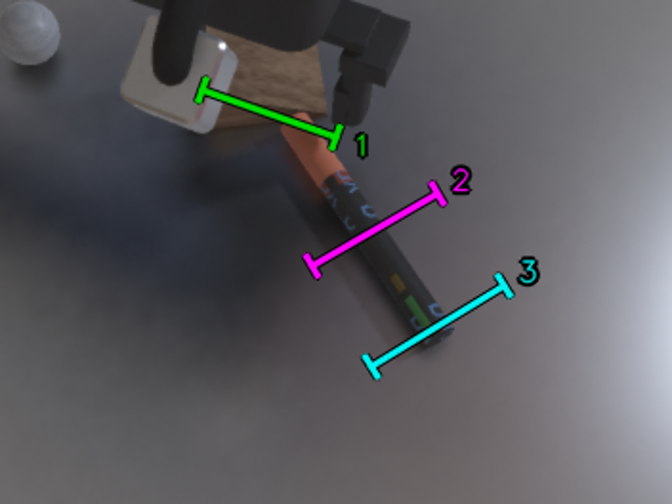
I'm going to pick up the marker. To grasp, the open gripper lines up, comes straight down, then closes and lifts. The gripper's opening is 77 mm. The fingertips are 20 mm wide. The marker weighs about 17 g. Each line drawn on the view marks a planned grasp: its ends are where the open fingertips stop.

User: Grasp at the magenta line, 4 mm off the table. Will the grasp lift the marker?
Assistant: Yes.
